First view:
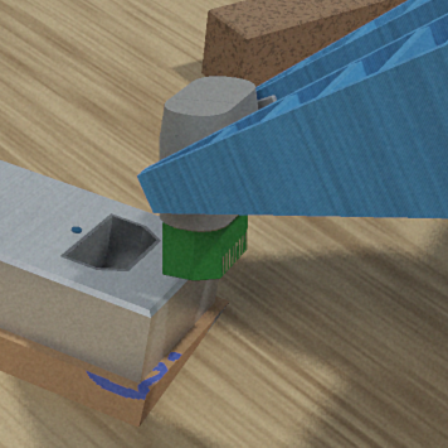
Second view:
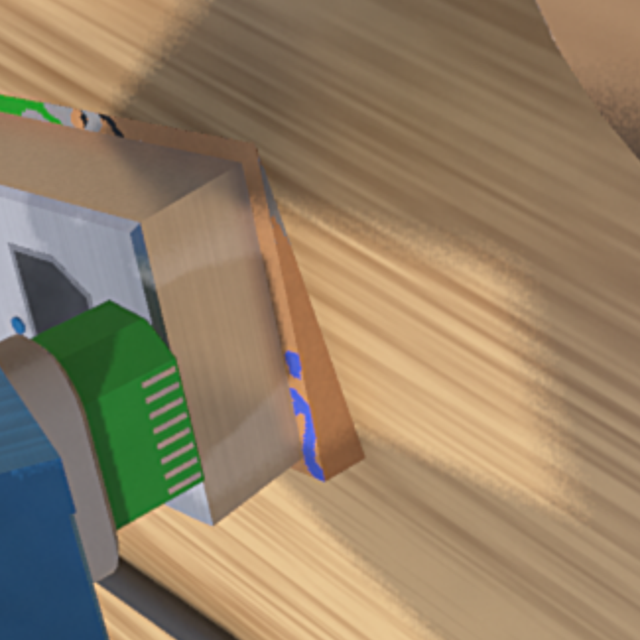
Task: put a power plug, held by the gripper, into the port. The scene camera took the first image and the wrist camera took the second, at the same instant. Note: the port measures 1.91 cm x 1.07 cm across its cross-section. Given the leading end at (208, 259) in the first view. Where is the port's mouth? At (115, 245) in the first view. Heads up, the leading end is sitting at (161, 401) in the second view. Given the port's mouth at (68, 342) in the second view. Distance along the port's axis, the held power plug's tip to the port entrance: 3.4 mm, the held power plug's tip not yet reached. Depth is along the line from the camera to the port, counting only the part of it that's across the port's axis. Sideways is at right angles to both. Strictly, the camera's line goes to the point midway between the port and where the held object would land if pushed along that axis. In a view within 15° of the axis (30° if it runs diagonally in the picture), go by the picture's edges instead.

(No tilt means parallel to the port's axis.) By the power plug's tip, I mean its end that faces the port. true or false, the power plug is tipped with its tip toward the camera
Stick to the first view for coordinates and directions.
true

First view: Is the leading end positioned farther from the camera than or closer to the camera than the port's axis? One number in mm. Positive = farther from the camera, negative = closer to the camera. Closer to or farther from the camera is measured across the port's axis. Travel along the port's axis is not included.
-5.7

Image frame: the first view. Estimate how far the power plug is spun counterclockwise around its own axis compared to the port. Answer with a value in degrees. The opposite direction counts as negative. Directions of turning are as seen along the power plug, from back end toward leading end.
+1

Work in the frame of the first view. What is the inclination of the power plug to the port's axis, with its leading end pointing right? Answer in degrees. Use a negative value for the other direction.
+8

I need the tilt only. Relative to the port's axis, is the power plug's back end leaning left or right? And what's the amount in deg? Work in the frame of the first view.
8° left
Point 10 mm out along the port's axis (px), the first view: (122, 196)
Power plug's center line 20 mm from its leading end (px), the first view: (209, 155)
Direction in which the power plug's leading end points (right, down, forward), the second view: [0.83, -0.36, 0.42]
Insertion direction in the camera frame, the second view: [0.74, -0.40, 0.55]
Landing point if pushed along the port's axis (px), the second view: (187, 383)
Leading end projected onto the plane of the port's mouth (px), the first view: (205, 276)
